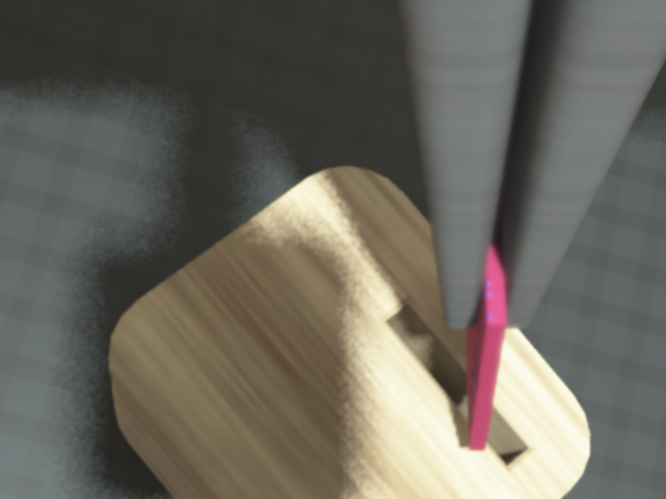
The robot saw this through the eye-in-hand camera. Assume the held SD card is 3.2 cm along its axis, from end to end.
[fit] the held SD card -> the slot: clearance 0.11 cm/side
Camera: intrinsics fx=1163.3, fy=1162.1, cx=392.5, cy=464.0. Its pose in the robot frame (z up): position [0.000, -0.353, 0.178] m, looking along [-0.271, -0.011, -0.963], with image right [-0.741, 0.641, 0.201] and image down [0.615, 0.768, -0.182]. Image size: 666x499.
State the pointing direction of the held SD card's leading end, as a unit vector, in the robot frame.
[0.01, 0.31, -0.95]
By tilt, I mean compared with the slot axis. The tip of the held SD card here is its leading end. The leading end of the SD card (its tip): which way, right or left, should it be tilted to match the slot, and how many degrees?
Left, 11°
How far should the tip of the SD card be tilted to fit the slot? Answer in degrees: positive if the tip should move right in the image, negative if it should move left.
-11°
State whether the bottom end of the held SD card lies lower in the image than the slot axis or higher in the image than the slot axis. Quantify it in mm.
1 mm higher
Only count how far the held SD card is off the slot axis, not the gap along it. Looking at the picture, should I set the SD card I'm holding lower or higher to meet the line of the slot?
lower
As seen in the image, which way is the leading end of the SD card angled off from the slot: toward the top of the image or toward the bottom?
bottom
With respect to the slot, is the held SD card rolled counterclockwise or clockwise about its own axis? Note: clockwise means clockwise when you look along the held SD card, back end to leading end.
Clockwise
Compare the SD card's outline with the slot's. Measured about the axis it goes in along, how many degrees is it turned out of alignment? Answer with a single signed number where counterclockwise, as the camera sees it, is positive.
-42 degrees
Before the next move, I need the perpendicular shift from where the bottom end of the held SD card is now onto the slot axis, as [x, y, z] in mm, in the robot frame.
[1.3, -0.2, 0.0]
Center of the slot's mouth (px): (458, 383)
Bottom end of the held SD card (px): (474, 371)
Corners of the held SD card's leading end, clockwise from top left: (464, 295), (479, 295), (485, 451), (468, 451)
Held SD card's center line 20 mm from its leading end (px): (484, 288)
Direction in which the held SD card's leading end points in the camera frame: [0.00, 0.42, 0.91]
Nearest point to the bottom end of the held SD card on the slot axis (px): (466, 375)
